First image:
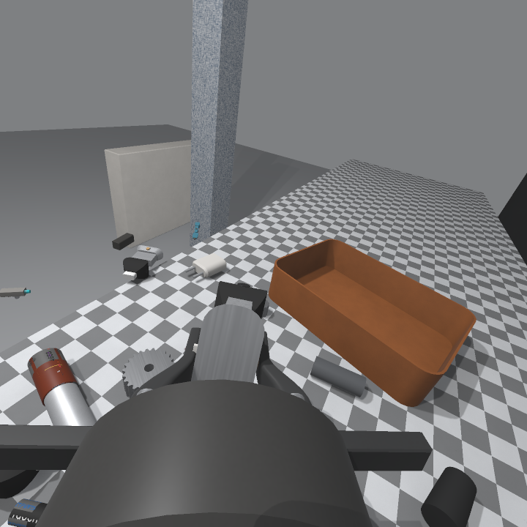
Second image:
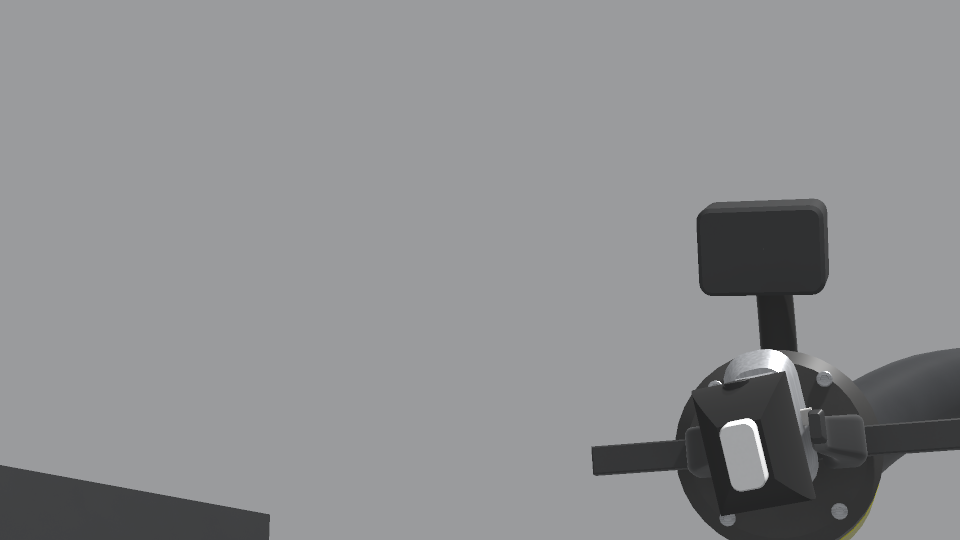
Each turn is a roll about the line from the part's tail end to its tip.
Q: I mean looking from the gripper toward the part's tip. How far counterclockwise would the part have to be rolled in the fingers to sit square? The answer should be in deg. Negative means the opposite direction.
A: 7
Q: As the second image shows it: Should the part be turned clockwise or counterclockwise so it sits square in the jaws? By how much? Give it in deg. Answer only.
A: clockwise, 7°
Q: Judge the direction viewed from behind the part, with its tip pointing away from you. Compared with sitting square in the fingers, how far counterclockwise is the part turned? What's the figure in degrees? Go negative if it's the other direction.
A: -7
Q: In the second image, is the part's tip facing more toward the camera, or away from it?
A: toward
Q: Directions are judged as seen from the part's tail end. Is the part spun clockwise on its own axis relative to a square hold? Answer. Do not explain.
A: yes
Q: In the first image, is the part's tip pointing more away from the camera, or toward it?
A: away
